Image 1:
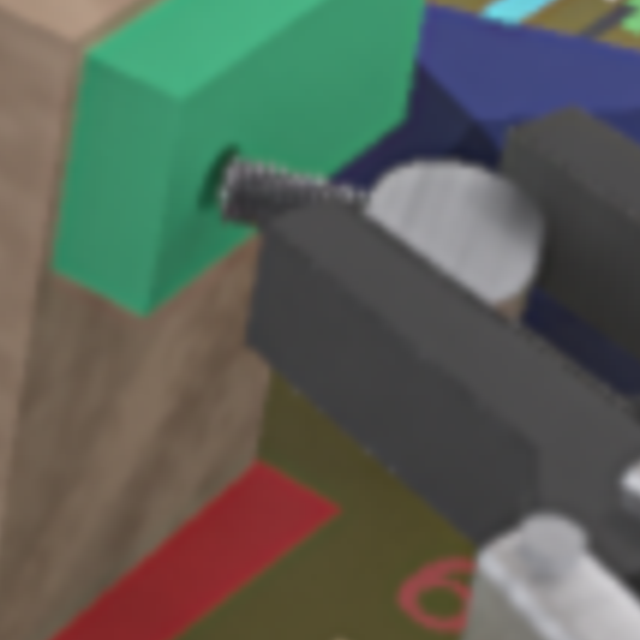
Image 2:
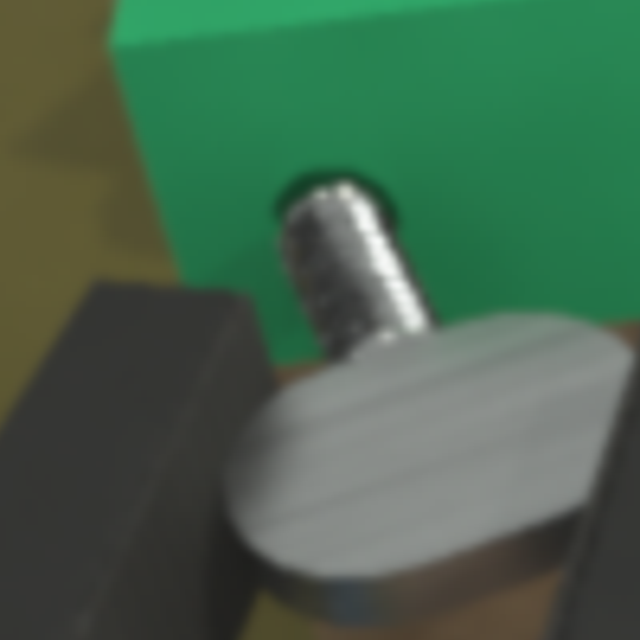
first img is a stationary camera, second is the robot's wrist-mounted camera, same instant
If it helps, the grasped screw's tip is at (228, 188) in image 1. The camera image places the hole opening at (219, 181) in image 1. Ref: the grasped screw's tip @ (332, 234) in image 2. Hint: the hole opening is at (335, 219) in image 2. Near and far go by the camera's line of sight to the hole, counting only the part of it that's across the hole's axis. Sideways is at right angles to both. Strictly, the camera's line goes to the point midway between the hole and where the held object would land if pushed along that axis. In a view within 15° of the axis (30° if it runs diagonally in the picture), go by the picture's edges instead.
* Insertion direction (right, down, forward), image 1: [-0.82, -0.31, 0.48]
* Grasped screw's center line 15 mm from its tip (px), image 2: (420, 416)
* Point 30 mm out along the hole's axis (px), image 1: (533, 334)
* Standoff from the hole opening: 1.0 mm
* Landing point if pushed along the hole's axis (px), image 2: (333, 221)
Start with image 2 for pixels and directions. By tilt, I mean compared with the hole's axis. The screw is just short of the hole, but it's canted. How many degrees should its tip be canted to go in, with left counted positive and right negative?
-18°
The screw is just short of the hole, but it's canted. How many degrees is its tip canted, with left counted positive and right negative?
+18°
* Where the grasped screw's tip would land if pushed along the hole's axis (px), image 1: (218, 183)
